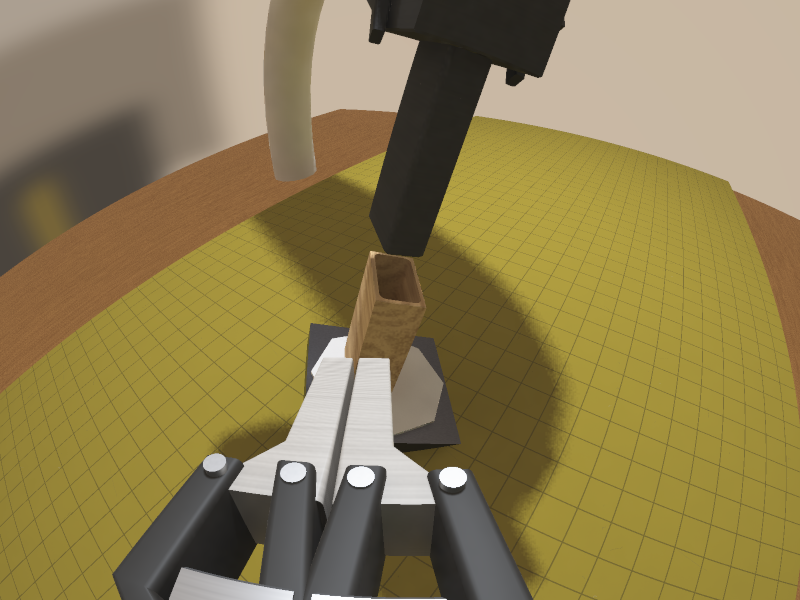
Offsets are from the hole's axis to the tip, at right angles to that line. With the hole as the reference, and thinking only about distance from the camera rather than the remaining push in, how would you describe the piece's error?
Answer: Further from the camera than the target
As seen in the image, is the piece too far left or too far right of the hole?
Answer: Too far left
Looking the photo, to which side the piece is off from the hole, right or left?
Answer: Left
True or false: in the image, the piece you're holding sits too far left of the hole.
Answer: True
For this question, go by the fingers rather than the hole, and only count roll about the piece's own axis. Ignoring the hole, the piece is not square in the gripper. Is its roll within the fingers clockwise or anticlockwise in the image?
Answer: Anticlockwise
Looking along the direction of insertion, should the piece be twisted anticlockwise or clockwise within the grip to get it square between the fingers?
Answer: clockwise
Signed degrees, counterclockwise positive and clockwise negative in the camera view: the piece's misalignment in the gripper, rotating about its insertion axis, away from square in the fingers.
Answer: 9°
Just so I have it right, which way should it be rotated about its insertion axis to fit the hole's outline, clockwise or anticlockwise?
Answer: Clockwise
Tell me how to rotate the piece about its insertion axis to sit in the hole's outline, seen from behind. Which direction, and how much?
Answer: Clockwise, 9 degrees
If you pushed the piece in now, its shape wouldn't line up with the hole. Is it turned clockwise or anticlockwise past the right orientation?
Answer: It's turned anticlockwise past it.
